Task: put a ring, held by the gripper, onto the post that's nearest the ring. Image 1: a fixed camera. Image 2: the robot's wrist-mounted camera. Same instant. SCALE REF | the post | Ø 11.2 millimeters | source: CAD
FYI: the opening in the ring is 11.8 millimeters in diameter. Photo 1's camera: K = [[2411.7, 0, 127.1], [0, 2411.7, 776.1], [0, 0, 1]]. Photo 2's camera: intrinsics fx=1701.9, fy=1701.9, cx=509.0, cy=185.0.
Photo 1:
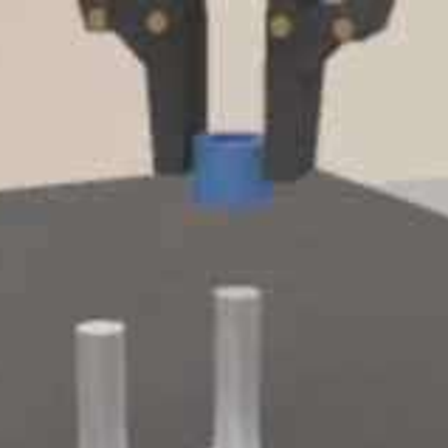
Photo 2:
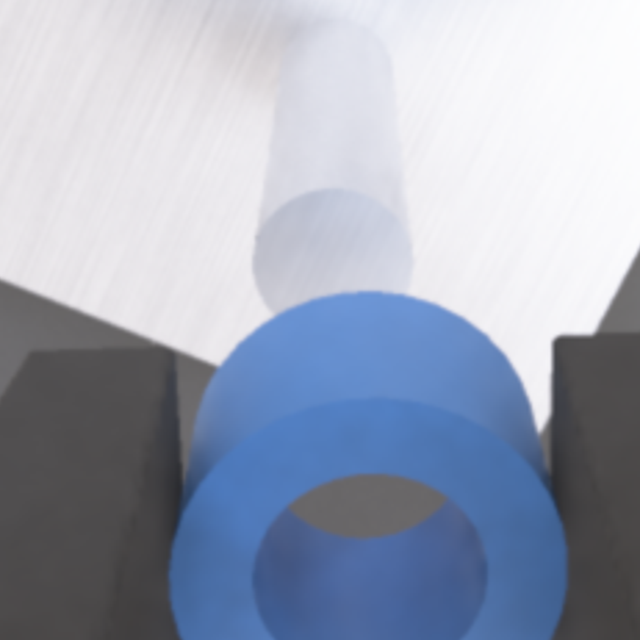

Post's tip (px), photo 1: (237, 292)
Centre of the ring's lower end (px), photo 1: (234, 198)
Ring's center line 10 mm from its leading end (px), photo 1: (234, 157)
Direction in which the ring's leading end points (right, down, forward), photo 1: [0.02, 0.91, 0.42]
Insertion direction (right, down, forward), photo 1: [0.01, 0.91, 0.42]
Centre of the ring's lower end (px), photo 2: (366, 448)
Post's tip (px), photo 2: (333, 264)
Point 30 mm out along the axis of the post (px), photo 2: (329, 463)
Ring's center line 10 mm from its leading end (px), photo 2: (369, 534)
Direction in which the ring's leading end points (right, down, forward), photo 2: [-0.10, -0.30, 0.95]
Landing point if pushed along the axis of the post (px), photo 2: (362, 306)
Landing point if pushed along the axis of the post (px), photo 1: (234, 289)

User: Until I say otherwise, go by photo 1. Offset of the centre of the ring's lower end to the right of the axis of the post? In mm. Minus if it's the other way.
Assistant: -0.9

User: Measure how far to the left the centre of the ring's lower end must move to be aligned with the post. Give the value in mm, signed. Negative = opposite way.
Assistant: -0.9

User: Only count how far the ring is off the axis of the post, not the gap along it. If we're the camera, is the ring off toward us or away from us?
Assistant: away from us

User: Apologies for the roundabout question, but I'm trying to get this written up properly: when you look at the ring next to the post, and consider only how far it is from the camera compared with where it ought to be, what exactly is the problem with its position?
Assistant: It's too far from the camera

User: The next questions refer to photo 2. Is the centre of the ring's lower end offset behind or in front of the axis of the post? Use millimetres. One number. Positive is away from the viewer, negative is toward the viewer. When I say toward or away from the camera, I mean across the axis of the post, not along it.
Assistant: 3.1

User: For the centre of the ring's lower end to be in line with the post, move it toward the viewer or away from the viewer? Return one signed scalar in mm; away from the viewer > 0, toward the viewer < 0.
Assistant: -3.1
